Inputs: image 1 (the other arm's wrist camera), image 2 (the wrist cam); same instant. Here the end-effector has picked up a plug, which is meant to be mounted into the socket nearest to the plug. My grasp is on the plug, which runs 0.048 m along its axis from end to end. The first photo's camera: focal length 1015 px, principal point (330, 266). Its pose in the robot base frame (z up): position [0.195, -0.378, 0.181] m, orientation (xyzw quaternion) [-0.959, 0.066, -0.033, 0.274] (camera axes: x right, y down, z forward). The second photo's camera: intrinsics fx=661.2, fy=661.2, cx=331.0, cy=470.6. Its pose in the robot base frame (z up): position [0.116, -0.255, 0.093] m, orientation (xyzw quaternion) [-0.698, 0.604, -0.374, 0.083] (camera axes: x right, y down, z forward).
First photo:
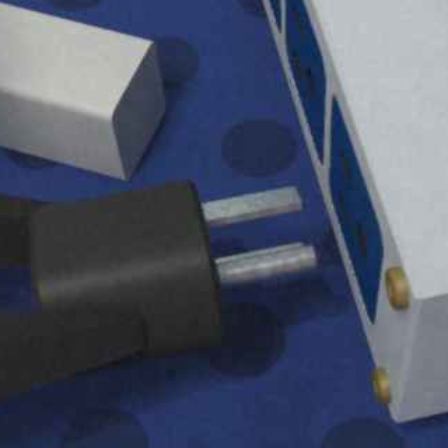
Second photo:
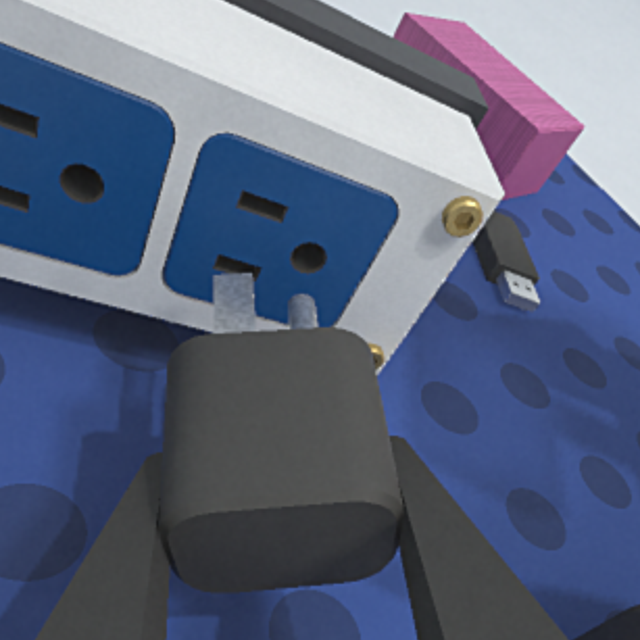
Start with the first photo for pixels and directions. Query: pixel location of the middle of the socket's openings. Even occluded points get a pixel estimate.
(352, 212)
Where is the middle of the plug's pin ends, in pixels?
(309, 239)
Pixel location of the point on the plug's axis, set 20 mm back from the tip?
(202, 261)
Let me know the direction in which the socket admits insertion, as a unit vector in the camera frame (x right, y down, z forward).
[0.97, -0.20, 0.15]
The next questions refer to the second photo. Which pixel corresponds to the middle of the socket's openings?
(277, 248)
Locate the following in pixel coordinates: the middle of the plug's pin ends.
(266, 305)
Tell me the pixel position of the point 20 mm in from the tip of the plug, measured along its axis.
(273, 390)
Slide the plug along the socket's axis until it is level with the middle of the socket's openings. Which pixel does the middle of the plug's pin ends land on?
(264, 275)
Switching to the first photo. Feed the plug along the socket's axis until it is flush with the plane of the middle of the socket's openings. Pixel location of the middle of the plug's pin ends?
(351, 231)
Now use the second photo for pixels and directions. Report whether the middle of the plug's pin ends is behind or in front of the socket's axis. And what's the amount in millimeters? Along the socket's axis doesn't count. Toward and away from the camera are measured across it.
5.5 mm behind
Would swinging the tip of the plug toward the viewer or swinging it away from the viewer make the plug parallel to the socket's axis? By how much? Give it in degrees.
0°
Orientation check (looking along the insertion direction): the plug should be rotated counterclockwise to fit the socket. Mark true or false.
False
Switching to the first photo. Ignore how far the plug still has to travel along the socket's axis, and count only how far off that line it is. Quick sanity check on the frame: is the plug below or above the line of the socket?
Below
